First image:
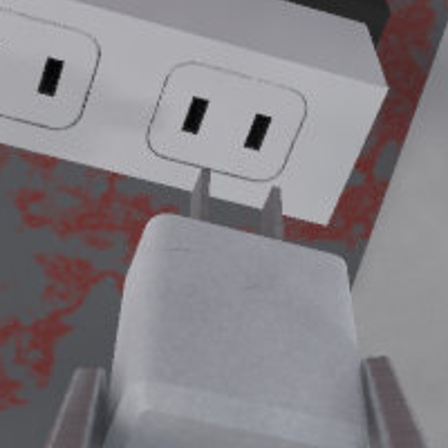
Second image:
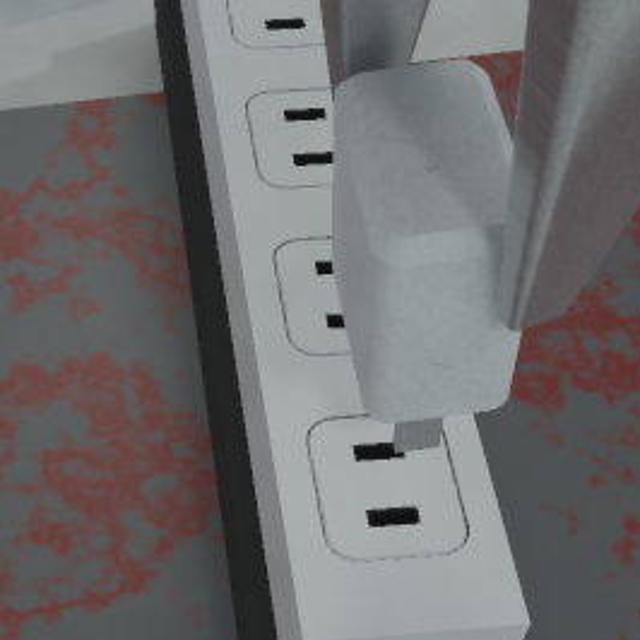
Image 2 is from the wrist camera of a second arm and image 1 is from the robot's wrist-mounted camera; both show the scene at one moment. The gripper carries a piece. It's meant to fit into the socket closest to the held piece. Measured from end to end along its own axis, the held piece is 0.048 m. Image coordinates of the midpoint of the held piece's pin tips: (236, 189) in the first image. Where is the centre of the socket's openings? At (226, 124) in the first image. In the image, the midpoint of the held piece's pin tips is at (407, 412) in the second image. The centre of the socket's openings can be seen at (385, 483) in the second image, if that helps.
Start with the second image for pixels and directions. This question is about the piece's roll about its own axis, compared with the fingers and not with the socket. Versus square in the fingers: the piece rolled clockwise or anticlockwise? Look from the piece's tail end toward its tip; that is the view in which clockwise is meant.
Clockwise
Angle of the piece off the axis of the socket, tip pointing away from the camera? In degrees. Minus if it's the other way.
1.7
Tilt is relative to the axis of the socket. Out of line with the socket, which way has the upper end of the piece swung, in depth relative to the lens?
Toward the lens
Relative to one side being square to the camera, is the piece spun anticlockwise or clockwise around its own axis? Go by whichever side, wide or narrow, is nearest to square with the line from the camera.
Anticlockwise
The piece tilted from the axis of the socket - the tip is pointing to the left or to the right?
Right
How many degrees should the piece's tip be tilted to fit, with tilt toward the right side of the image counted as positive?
-4.9°
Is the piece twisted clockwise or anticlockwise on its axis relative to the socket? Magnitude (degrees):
Anticlockwise, 0.1°
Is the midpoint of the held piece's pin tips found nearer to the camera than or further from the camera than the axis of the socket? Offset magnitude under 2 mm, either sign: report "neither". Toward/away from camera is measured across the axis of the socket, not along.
neither
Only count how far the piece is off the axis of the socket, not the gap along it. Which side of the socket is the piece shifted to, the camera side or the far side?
The camera side, 1.2 mm.
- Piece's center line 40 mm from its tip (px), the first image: (234, 406)
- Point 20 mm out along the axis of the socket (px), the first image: (228, 191)
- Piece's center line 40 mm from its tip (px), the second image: (428, 198)
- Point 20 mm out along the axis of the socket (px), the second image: (405, 402)
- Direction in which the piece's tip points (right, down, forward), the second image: [0.08, 0.52, 0.85]
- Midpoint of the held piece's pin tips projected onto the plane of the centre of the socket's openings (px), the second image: (388, 490)
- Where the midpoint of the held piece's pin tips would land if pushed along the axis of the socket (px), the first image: (233, 125)
